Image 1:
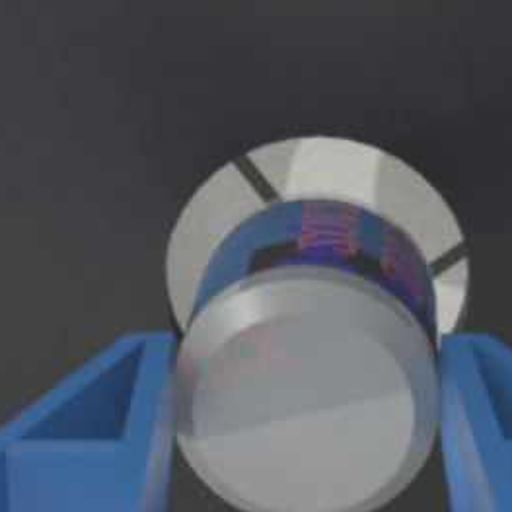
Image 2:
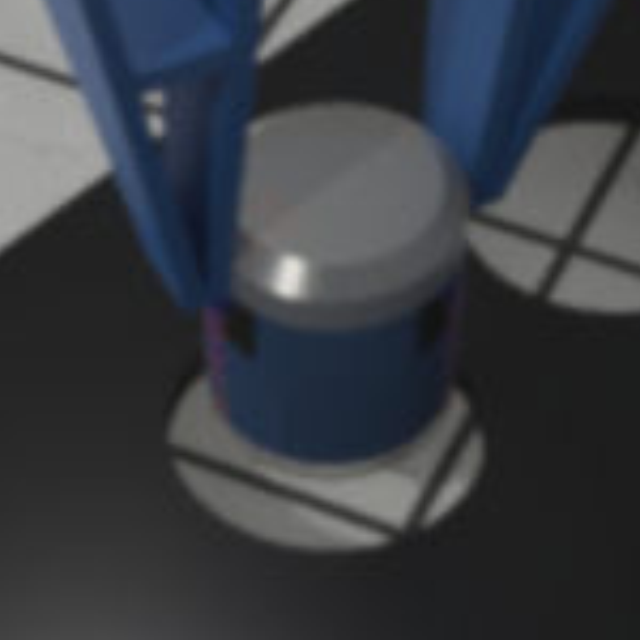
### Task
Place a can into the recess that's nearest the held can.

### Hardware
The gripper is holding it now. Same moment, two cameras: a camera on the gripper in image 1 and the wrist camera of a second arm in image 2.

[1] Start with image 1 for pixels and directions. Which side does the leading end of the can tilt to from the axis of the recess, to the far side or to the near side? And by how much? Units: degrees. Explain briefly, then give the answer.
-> Leading end at [318, 297]
20 mm back along its center line: [306, 386]
If it were straight, that would be at [318, 385]
The difference has a component of 2.0 px to the far side
At about 11.45 px/mm, that's 2.0 / 11.45 = 0.2 mm
Its tail end leans asin(0.2 / 20) = 1° that way, so its leading end points to the near side
So: Near side, 1 degree

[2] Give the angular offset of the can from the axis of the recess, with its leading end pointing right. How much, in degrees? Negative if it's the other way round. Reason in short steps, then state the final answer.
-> Leading end at [318, 297]
20 mm back along its center line: [306, 386]
If it were straight, that would be at [318, 385]
The difference has a component of 11.4 px left
At about 12.47 px/mm, that's 11.4 / 12.47 = 0.9 mm
Its tail end leans asin(0.9 / 20) = 3° that way, so its leading end points right
So: 3
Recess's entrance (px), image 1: [316, 286]
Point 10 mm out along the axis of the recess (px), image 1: [316, 325]
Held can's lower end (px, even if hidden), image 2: [329, 397]
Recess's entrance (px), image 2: [326, 423]
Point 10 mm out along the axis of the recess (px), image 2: [332, 344]
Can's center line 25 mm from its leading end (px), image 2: [334, 189]
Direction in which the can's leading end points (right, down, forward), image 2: [0.06, 0.49, 0.87]
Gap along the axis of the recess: 3.2 mm
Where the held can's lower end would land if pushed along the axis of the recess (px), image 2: [328, 422]
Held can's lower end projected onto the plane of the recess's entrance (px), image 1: [318, 285]

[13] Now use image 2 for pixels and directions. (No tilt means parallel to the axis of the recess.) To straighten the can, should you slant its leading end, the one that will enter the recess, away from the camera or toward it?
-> toward

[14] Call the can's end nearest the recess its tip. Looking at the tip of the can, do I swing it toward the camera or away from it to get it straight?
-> Toward
